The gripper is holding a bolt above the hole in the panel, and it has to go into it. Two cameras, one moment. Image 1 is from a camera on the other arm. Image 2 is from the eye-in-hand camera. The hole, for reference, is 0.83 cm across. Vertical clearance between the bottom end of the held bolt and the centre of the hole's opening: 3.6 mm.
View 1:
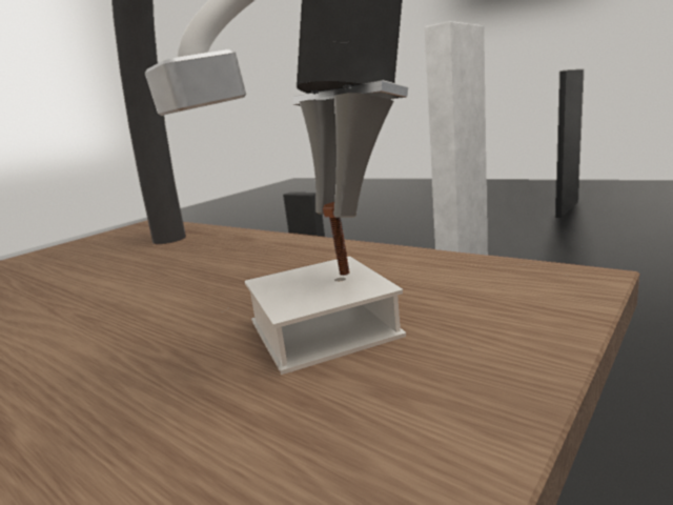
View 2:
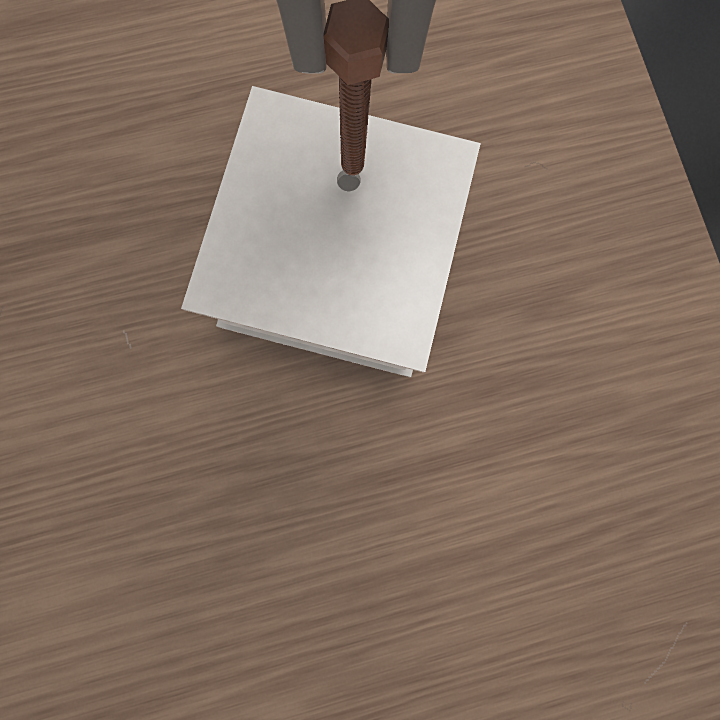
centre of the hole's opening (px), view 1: (340, 279)
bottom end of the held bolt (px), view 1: (344, 273)
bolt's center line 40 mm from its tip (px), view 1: (335, 218)
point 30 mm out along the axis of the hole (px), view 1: (335, 237)
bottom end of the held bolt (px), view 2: (352, 164)
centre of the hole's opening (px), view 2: (348, 180)
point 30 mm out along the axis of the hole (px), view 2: (346, 112)
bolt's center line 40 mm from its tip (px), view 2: (355, 65)
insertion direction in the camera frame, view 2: [-0.01, 0.10, 0.99]
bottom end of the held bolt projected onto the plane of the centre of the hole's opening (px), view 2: (352, 171)
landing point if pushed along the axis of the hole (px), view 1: (345, 278)

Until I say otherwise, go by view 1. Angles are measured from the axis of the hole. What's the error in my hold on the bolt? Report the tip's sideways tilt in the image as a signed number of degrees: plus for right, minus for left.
3°

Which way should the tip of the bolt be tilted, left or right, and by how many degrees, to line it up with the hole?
Left, 3 degrees

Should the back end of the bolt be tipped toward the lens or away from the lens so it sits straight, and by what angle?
Away from the lens, 4°

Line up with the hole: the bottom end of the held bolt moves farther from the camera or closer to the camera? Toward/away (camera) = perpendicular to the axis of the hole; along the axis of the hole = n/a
closer

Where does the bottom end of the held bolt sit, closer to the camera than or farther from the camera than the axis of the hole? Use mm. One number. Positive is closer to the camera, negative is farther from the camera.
-1
